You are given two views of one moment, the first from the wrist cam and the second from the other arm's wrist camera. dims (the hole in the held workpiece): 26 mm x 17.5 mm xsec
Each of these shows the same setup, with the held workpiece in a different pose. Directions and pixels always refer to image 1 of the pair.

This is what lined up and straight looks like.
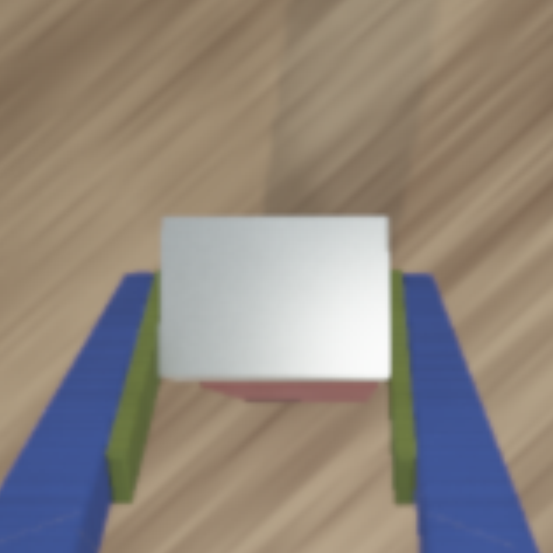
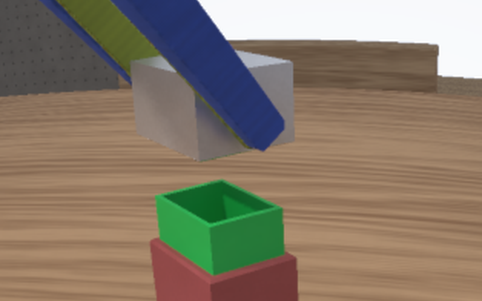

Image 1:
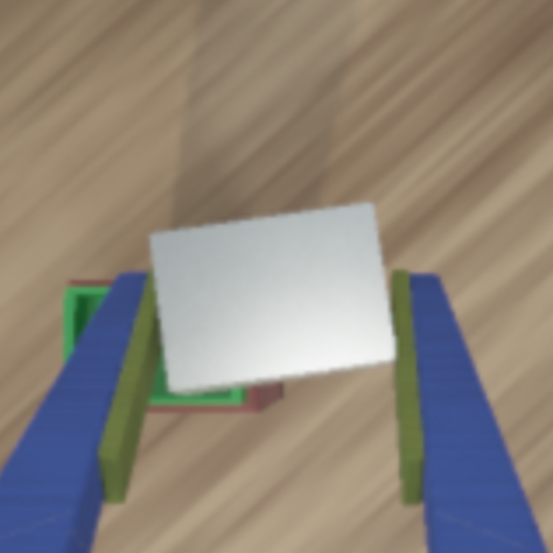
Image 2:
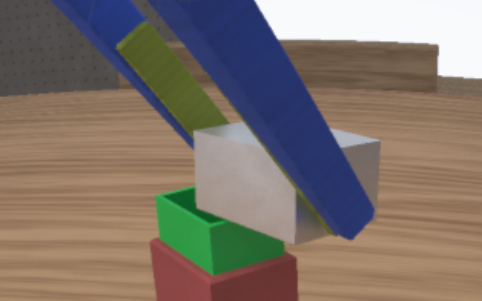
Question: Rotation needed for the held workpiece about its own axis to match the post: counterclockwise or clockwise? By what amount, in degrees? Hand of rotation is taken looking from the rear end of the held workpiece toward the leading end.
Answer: 8.4° clockwise
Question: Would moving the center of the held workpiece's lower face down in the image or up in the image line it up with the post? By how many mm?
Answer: 5 mm down
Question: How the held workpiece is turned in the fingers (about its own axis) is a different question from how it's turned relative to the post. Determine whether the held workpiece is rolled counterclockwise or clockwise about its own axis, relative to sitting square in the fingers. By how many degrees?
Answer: 8.4° counterclockwise
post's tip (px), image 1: [152, 345]

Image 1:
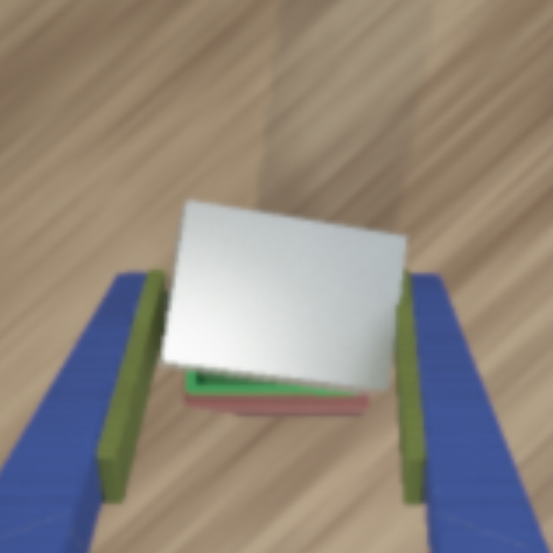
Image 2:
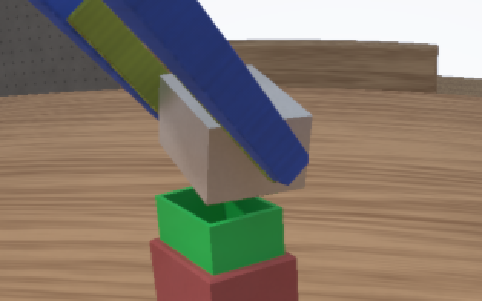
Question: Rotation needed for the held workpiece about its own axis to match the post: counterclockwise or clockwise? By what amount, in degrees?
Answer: 7.2° counterclockwise
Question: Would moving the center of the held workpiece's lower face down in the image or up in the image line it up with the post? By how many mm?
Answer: 3 mm down
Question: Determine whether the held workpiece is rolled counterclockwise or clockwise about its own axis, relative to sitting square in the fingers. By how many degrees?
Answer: 7.3° clockwise
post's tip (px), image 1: [272, 336]

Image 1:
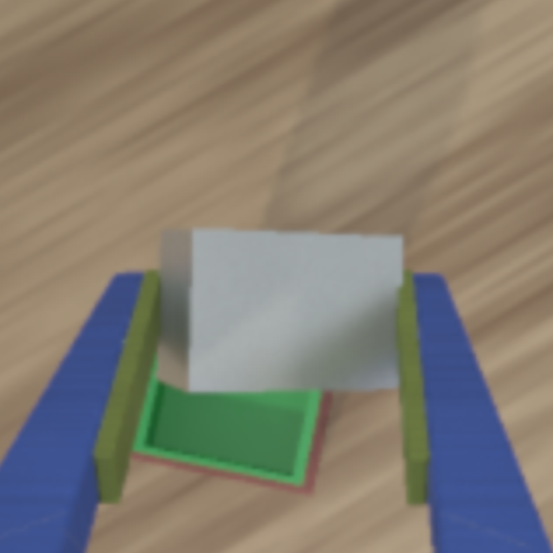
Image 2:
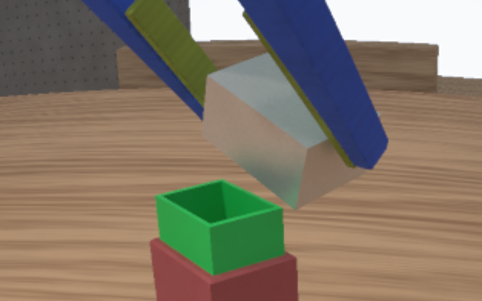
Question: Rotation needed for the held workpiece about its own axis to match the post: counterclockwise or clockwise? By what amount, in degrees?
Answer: 11.3° clockwise
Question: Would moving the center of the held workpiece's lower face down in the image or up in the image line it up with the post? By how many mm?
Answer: 15 mm down
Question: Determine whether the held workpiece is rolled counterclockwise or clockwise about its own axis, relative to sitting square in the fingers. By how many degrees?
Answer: 2.0° clockwise
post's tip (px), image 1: [228, 412]

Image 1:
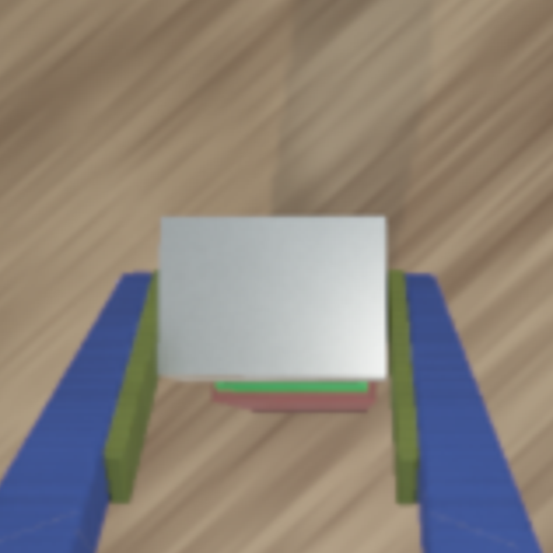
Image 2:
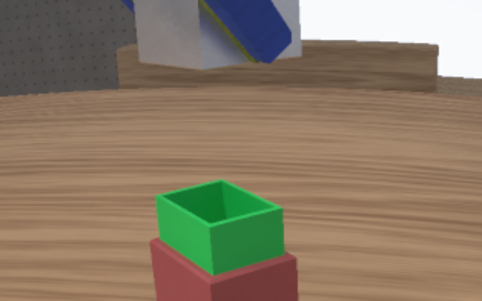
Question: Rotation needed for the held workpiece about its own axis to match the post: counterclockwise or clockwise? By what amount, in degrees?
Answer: 0.2° counterclockwise
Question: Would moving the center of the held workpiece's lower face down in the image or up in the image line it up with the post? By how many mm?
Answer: 2 mm down
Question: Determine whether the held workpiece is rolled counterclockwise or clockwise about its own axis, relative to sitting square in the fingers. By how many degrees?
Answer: 0.3° clockwise
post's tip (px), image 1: [291, 339]
